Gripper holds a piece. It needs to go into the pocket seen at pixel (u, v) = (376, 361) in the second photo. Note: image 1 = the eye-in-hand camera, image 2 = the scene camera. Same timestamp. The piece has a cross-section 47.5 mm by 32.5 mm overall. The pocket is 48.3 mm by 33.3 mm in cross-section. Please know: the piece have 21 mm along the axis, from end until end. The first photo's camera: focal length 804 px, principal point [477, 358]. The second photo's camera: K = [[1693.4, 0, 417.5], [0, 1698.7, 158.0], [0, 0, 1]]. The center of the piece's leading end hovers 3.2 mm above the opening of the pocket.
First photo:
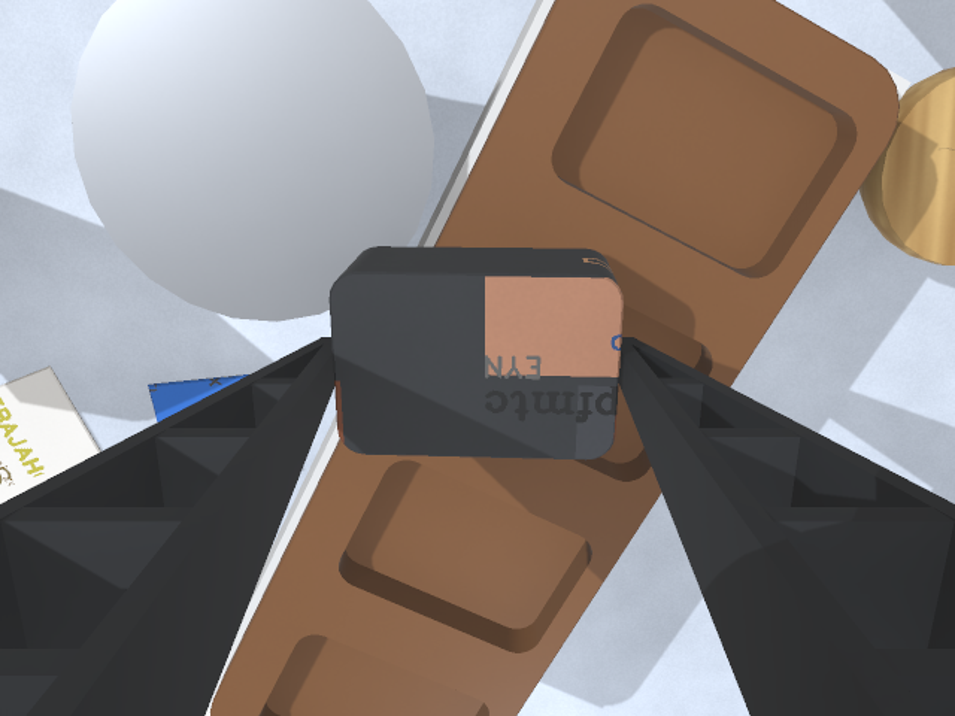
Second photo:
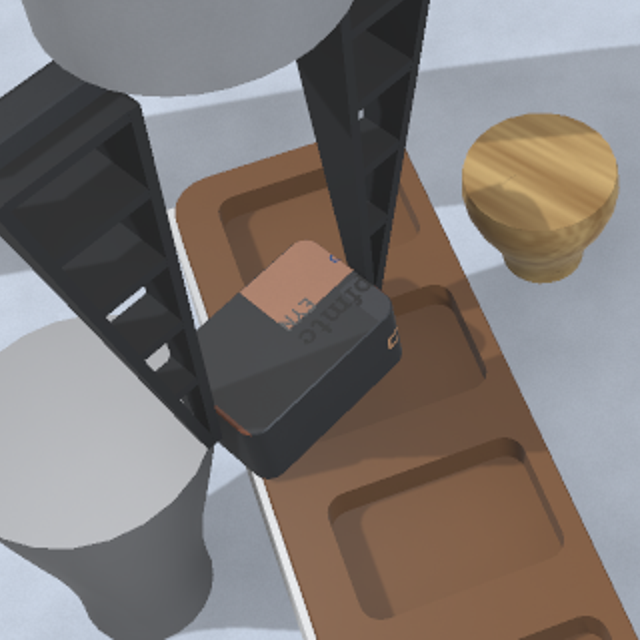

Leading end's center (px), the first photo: [481, 331]
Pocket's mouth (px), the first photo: [573, 372]
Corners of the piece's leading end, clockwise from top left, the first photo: [353, 245], [611, 248], [602, 412], [361, 407]
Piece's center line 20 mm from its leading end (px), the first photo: [475, 367]
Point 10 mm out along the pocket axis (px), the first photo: [579, 391]
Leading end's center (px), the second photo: [294, 380]
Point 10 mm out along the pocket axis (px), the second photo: [372, 337]
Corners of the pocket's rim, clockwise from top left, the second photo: [264, 340], [445, 279], [493, 382], [302, 448]
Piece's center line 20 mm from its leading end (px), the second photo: [280, 335]
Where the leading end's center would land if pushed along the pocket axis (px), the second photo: [296, 387]
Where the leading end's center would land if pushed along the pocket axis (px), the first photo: [481, 326]

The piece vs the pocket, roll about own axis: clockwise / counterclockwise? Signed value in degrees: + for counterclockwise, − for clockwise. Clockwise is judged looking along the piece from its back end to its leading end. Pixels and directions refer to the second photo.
27

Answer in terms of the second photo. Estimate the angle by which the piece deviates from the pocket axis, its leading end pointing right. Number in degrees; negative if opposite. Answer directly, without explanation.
2

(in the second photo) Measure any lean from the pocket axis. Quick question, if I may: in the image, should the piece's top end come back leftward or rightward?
It should come back 2° rightward.

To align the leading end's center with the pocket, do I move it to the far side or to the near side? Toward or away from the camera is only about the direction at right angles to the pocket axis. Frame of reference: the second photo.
Far side

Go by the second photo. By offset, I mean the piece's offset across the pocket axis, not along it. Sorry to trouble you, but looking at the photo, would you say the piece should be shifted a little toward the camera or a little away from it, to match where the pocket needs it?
away

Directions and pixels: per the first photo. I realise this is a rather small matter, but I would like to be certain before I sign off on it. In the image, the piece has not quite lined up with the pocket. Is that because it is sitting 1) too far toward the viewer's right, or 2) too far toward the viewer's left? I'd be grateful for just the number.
2

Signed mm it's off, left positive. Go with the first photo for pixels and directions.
16 mm

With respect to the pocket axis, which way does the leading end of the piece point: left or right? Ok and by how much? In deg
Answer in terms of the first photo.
Right, 3°

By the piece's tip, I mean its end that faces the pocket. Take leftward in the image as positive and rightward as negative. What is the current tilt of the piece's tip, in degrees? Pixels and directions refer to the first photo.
-3°
